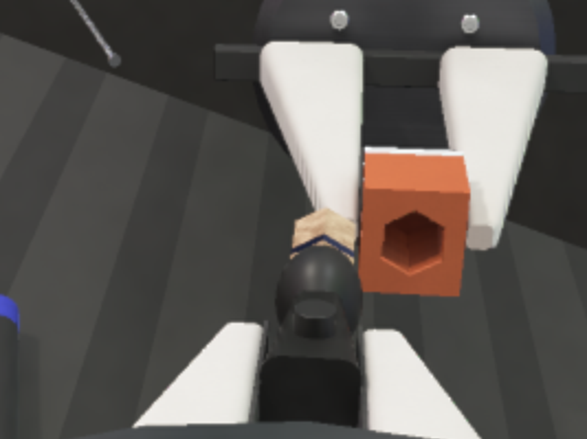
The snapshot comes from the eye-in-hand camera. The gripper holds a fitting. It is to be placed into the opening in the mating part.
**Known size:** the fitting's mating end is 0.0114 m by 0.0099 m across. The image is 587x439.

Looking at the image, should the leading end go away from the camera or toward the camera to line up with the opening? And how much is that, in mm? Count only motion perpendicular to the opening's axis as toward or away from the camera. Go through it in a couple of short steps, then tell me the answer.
Leading end at x=324, y=236, opening at x=412, y=243
Gap along the axis ≈ 16.5 mm
Pushed straight in, it lands at x=328, y=201
Its miss has a component of 42.0 px toward the camera
Scale that way ≈ 5.11 px/mm
Offset = 42.0 / 5.11 = 8.2 mm
=> Away, 8.2 mm
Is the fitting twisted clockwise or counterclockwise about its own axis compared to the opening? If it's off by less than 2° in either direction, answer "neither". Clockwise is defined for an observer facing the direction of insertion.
neither
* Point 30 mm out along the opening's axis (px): x=417, y=315
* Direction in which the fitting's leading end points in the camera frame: [0.13, -0.47, 0.87]
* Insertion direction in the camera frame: [0.13, -0.47, 0.87]
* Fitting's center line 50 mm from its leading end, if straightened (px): x=311, y=379
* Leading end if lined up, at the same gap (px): x=415, y=280
